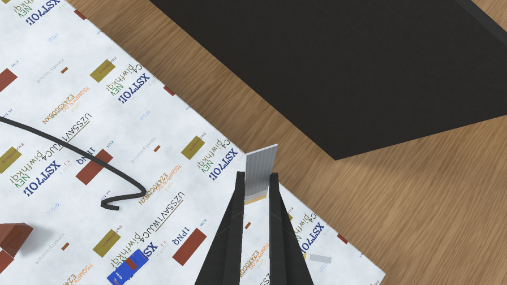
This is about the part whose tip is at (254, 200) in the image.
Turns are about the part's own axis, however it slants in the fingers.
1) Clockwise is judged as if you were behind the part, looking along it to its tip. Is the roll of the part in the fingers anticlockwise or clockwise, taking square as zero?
Anticlockwise
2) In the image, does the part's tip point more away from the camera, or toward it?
Away
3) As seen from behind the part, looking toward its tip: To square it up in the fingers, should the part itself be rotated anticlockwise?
No
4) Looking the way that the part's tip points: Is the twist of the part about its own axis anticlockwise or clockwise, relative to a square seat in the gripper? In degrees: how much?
Anticlockwise, 22°
